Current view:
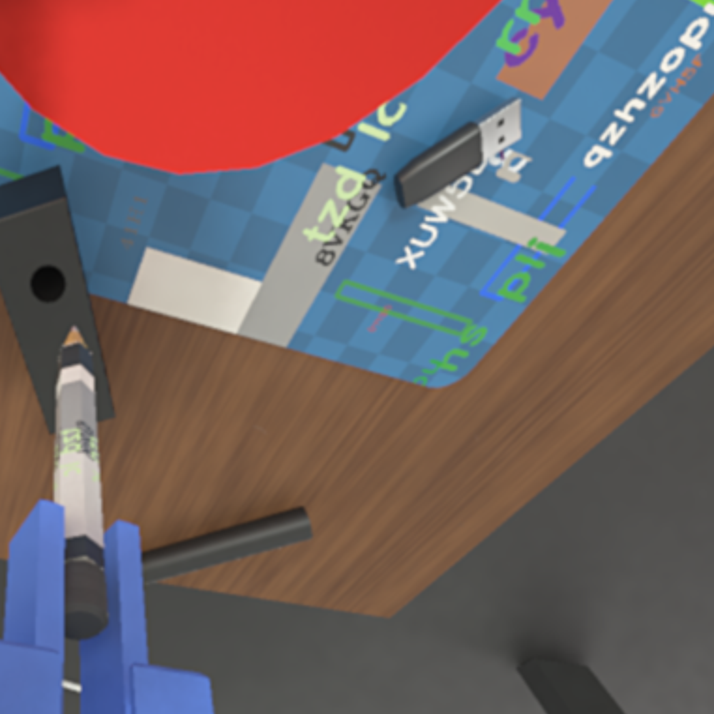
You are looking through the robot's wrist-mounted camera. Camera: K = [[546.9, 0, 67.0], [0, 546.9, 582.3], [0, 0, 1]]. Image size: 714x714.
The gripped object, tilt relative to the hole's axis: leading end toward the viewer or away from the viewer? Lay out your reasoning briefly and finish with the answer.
If it were straight, the gripped object would be seen about 25° from end-on
It's seen about 23° from end-on
Its rear end leans 25 - 23 = 2° toward the viewer, so its leading end points away from the viewer
=> Away
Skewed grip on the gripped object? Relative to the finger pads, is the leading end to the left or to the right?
Right
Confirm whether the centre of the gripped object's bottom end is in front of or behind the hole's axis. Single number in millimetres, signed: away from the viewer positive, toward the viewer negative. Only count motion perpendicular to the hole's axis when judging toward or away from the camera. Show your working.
Leading end at (74, 328), hole at (48, 284)
Gap along the axis ≈ 22.7 mm
Pushed straight in, it lands at (70, 297)
Its miss has a component of 15.6 px away from the viewer
Scale that way ≈ 3.19 px/mm
Offset = 15.6 / 3.19 = 4.9 mm
=> 4.9
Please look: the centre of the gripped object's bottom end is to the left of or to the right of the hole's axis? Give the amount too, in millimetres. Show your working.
Leading end at (74, 328), hole at (48, 284)
Gap along the axis ≈ 22.7 mm
Pushed straight in, it lands at (70, 297)
Its miss has a component of 20.4 px to the right
Scale that way ≈ 3.04 px/mm
Offset = 20.4 / 3.04 = 6.7 mm
=> 6.7 mm right
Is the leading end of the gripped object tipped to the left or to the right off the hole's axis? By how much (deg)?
3° right
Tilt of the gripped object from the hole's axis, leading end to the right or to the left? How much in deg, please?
3° right
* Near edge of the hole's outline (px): (45, 264)
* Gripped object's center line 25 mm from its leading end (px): (74, 367)
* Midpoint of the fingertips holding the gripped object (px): (72, 530)
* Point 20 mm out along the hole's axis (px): (50, 311)
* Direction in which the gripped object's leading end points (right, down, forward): [0.00, -0.74, 0.67]
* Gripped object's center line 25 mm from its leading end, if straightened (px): (79, 369)
